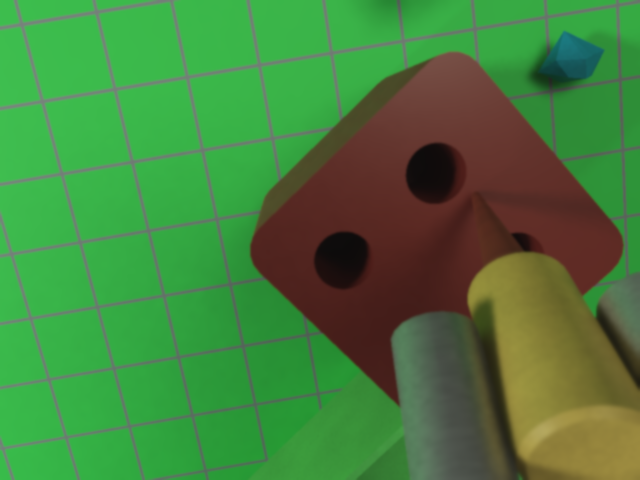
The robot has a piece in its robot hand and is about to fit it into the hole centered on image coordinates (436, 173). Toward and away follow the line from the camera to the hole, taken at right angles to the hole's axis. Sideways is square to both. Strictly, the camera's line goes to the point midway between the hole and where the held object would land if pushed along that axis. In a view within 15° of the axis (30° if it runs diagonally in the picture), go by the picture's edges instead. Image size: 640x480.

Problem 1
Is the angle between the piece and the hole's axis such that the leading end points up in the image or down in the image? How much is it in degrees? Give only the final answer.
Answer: up, 19°
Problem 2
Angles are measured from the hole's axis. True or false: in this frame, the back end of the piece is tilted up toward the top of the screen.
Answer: False
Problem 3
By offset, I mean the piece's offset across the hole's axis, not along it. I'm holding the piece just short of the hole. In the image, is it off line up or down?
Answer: down
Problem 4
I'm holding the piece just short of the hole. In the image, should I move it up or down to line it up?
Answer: up
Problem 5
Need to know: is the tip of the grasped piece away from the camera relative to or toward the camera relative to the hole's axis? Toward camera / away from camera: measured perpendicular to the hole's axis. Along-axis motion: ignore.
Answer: away
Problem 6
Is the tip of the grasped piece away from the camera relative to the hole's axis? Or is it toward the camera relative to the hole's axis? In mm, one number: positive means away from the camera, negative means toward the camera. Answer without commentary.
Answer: 10.6
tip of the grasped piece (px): [475, 195]
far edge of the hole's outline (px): [463, 184]
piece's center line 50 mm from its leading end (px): [536, 335]
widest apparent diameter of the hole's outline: 63 px
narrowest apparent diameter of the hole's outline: 59 px
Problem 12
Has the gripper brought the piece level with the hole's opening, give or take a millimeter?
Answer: yes
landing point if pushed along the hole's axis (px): [474, 194]
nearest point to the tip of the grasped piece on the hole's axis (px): [436, 173]
